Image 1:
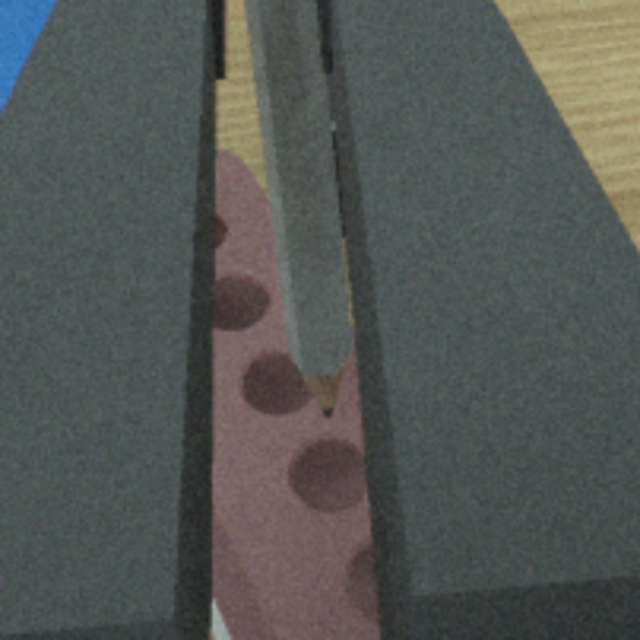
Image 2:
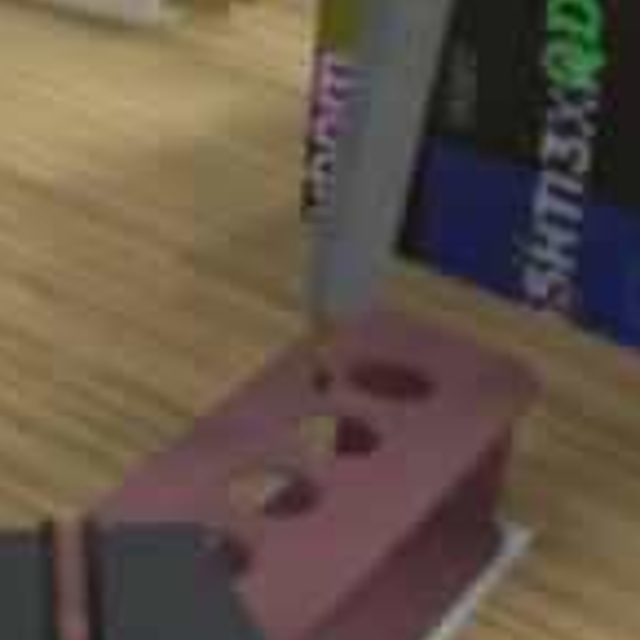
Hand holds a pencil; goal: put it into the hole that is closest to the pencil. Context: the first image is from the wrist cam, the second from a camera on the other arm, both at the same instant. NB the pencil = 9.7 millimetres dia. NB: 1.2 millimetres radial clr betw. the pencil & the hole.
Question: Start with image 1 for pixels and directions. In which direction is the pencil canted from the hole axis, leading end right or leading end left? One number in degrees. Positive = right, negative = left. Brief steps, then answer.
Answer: Leading end at [328, 416]
50 mm back along its center line: [299, 165]
If it were straight, that would be at [323, 164]
The difference has a component of 23.2 px left
At about 7.23 px/mm, that's 23.2 / 7.23 = 3.2 mm
Its back end leans asin(3.2 / 50) = 4° that way, so its leading end points right
Answer: 4

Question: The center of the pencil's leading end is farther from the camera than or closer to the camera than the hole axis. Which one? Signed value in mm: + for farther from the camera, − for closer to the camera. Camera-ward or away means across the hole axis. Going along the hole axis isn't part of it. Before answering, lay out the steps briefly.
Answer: Image 1: leading end at [328, 416], hole at [331, 471]
Image 2: leading end at [319, 391], hole at [334, 429]
Let g be the gap along the axis, d the offset away from image 1's camera, and s the offset to the right in image 1
s ≈ -0.3 mm
In image 1 it looks 7.3 mm out along the axis: 0.59 g + 0.81 d = 7.3
In image 2 it looks 4.5 mm out along the axis: 0.87 g - 0.34 d + 0.37 s = 4.5
Solving: g = 6.9 mm, d = 4.0 mm
Answer: 4.0

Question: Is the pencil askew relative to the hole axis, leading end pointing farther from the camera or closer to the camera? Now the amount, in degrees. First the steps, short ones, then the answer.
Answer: If it were straight, the pencil would be seen about 38° from end-on
It's seen about 38° from end-on
Its back end leans 38 - 38 = 0°
Answer: 0 degrees
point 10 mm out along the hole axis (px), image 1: [330, 426]
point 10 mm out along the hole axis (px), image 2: [346, 364]
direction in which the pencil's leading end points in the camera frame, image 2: [-0.18, 0.84, 0.52]
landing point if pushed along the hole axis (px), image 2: [311, 437]
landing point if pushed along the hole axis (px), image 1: [328, 447]

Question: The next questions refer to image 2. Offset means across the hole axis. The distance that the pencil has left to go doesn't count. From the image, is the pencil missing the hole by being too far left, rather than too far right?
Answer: Yes

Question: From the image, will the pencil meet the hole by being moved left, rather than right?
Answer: No
